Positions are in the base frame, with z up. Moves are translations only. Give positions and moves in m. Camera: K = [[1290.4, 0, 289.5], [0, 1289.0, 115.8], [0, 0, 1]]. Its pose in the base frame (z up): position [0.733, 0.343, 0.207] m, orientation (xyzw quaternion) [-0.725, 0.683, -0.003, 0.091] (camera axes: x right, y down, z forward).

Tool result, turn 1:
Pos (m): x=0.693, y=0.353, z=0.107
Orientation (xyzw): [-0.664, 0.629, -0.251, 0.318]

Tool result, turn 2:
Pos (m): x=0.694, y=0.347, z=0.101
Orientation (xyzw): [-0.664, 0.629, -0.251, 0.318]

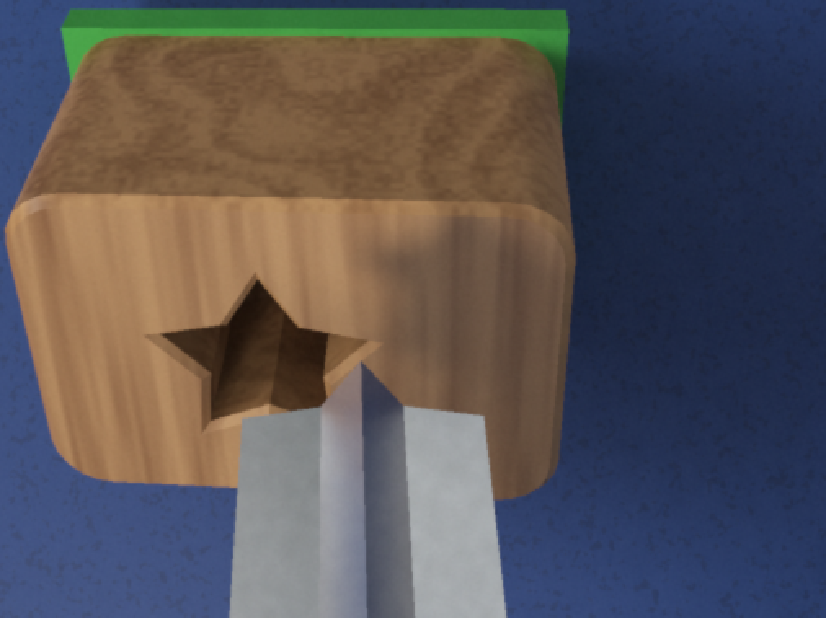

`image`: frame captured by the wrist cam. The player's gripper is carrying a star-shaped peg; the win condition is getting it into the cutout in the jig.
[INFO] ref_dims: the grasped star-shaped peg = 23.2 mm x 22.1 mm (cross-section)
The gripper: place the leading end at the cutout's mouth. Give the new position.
x=0.698, y=0.362, z=0.068

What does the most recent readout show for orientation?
[-0.664, 0.629, -0.251, 0.318]

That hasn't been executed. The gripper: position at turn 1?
x=0.693, y=0.353, z=0.107

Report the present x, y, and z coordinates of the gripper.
x=0.694, y=0.347, z=0.101
